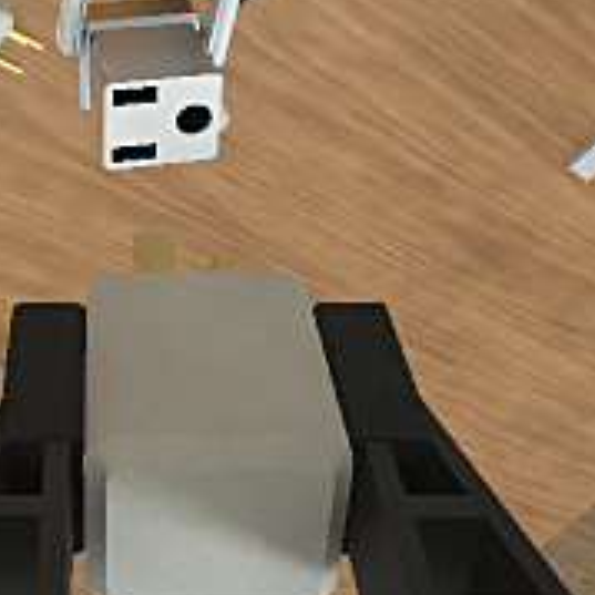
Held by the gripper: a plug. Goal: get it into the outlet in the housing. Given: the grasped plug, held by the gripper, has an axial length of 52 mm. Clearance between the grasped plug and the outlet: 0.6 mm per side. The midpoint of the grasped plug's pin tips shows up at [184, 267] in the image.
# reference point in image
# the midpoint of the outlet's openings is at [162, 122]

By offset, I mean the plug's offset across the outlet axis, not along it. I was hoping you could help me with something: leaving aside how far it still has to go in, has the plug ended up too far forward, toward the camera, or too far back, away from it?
back
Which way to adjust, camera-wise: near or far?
Near.
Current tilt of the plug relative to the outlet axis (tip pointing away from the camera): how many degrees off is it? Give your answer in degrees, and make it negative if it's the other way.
9
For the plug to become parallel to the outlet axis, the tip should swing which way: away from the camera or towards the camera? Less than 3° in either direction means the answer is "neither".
Towards
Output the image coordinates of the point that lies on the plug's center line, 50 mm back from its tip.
[214, 528]
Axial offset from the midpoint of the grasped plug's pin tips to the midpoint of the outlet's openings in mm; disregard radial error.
31.5 mm
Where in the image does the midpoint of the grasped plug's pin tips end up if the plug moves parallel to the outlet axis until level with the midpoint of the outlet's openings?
[144, 150]
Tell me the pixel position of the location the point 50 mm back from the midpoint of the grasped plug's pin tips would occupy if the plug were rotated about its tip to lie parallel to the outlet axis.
[281, 551]
